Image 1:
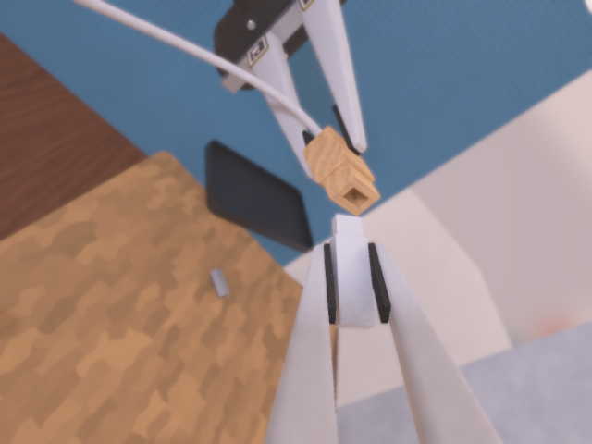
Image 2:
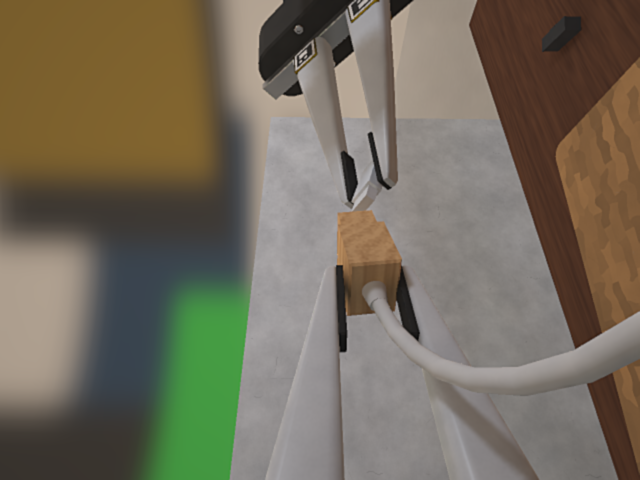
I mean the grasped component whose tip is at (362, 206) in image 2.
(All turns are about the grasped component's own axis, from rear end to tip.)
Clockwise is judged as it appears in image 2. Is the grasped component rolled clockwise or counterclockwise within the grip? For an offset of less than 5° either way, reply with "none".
counterclockwise
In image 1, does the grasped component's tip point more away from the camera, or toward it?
away
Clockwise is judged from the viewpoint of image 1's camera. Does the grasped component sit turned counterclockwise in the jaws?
no
